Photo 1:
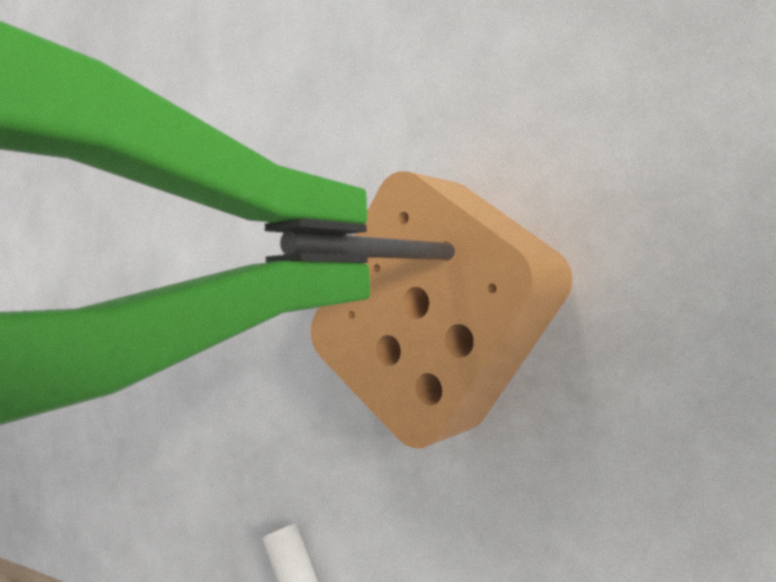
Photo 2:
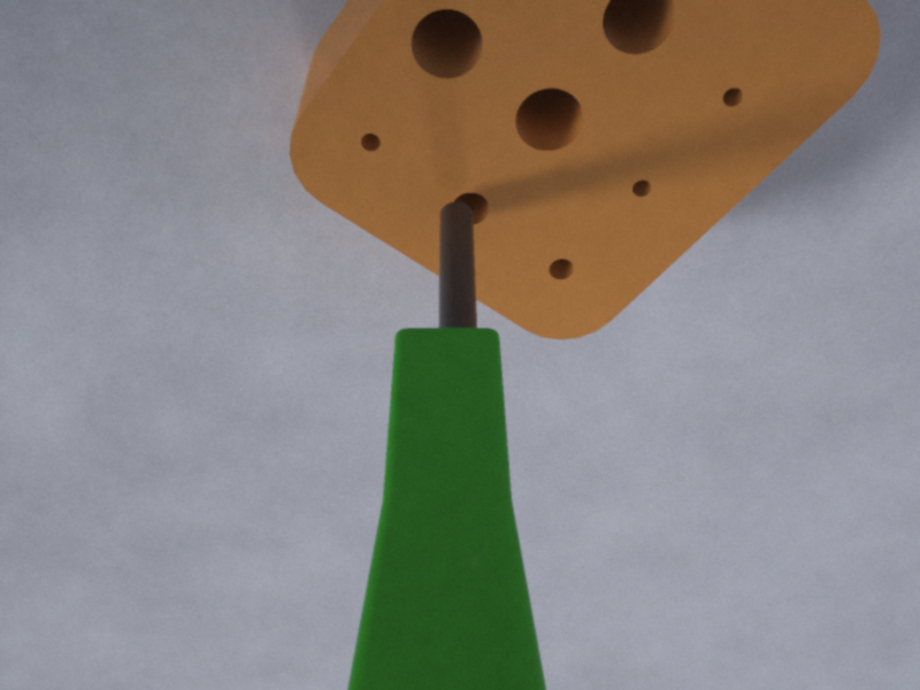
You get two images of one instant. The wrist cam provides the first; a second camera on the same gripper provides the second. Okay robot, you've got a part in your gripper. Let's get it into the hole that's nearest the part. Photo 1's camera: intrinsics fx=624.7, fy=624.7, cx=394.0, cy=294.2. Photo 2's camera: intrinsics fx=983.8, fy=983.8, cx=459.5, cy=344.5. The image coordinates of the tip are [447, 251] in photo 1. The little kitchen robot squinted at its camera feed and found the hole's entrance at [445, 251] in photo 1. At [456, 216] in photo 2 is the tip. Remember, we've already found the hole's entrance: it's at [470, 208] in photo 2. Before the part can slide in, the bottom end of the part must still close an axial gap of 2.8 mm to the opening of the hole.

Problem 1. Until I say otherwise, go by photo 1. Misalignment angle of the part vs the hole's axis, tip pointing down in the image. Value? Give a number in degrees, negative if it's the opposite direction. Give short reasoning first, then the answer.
Tip at [447, 251]
50 mm back along its center line: [340, 245]
If it were straight, that would be at [340, 245]
The difference has a component of 0.0 px up in the image
At about 4.0 px/mm, that's 0.0 / 4.0 = 0.0 mm
Its back end leans asin(0.0 / 50) = 0° that way
Final answer: 0

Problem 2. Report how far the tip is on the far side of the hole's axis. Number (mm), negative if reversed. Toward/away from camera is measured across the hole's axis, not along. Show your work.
Photo 1: tip at [447, 251], hole at [445, 251]
Photo 2: tip at [456, 216], hole at [470, 208]
Let g be the gap along the axis, d the offset away from photo 1's camera, and s the offset downward in photo 1
s ≈ 0.0 mm
In photo 1 it looks -0.6 mm out along the axis: 0.54 g + 0.84 d = -0.6
In photo 2 it looks -2.4 mm across the axis (right is positive): 0.99 d + 0.16 s = -2.4
Solving: g = 2.7 mm, d = -2.4 mm
Final answer: -2.4
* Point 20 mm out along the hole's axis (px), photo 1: [409, 249]
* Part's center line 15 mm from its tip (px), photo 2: [457, 266]
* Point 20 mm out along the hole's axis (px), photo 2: [472, 276]
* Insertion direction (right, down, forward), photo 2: [-0.01, -0.62, 0.78]
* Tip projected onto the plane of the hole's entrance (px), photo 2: [456, 207]
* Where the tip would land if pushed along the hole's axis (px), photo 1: [452, 251]
